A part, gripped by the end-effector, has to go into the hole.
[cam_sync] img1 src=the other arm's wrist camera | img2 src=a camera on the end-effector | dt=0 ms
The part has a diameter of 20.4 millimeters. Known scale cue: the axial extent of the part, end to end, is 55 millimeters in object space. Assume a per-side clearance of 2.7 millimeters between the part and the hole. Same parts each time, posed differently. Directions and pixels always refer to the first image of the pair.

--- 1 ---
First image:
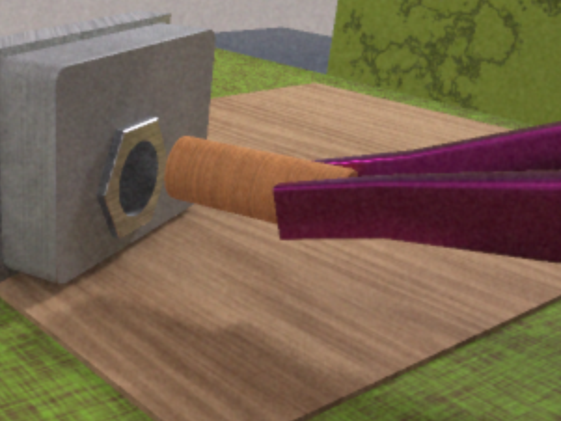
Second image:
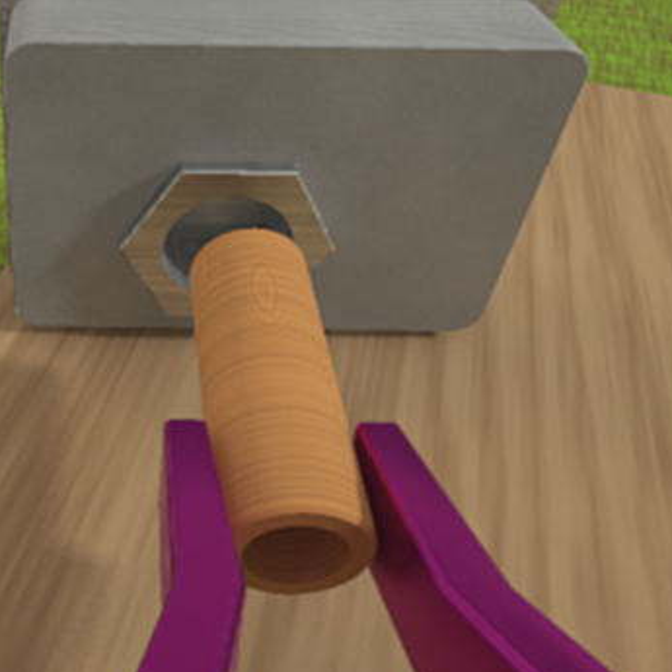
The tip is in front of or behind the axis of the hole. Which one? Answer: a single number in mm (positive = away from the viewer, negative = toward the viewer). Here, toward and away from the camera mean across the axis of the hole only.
-1.6
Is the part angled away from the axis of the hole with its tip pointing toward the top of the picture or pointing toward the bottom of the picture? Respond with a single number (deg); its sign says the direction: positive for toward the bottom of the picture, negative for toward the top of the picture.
-1
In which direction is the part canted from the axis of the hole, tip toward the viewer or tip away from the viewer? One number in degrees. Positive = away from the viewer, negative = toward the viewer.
2
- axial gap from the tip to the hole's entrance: 15.0 mm

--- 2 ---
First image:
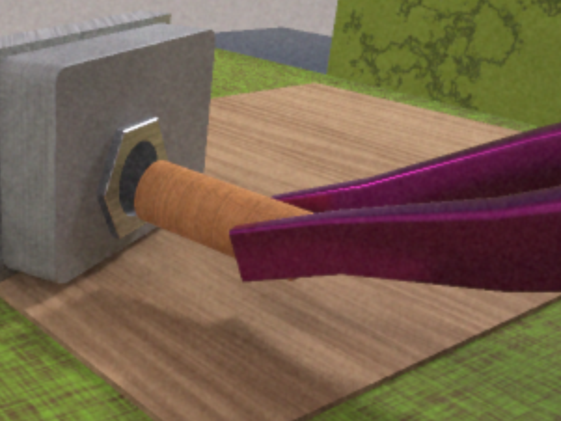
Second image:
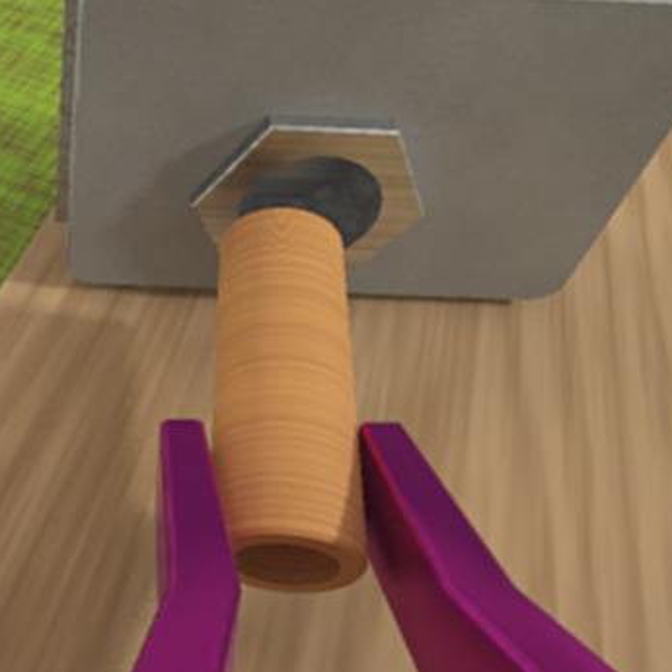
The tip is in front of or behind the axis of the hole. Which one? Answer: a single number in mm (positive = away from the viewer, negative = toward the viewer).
-6.2
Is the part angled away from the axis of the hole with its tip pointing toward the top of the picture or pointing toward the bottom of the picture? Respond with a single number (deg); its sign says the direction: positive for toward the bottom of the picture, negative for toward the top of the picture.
-7
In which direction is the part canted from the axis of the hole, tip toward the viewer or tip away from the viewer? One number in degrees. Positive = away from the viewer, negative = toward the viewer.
6
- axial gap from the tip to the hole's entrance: 9.8 mm
